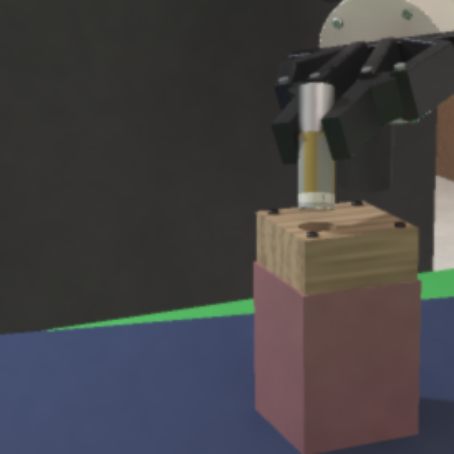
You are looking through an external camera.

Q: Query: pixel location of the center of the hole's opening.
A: (317, 226)

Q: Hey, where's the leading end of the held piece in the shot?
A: (316, 209)

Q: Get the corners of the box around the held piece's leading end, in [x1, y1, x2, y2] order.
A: [298, 207, 334, 212]

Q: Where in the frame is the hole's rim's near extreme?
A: (317, 231)

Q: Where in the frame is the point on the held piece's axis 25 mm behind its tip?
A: (316, 147)

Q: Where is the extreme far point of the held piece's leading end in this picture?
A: (316, 212)

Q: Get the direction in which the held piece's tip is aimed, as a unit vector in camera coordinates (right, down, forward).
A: [0.00, 0.99, -0.11]

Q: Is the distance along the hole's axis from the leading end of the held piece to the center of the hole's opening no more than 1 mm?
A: no

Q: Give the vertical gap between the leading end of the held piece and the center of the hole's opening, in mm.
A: 7.1

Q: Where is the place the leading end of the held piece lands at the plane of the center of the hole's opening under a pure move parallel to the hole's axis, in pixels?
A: (316, 227)

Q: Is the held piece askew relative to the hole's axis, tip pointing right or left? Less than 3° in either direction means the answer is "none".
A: none

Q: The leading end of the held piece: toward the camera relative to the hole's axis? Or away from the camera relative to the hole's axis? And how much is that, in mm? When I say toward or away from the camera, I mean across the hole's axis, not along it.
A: Unclear from this view: somewhere between 5.0 mm toward and 7.0 mm away. I'd look again from closer, or from another side.

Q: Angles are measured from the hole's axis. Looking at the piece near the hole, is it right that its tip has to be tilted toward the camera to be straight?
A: No

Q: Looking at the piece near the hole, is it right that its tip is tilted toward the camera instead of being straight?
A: Yes

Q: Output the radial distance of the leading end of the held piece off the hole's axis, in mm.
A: 1.2
